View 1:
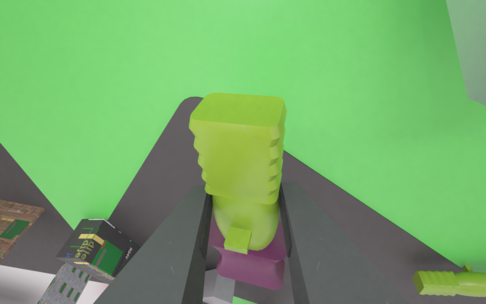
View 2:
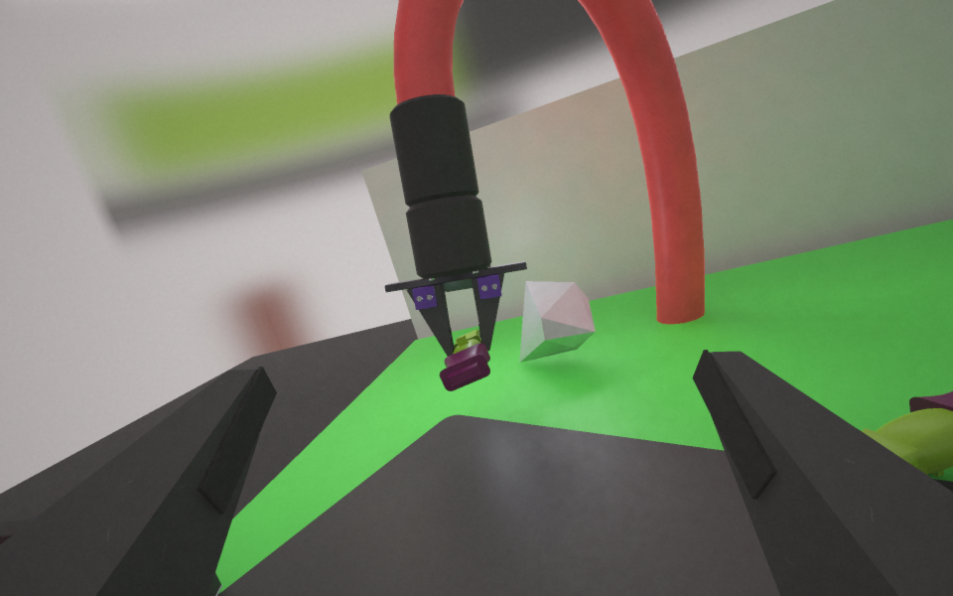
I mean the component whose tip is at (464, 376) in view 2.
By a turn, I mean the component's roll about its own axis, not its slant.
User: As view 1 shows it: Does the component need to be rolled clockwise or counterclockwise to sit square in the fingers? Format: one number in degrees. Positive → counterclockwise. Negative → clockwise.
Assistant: +14.7
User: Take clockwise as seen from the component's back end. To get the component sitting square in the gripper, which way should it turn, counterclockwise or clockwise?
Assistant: counterclockwise
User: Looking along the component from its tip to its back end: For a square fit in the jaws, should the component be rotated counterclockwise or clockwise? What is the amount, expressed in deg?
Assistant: 14.7 deg clockwise
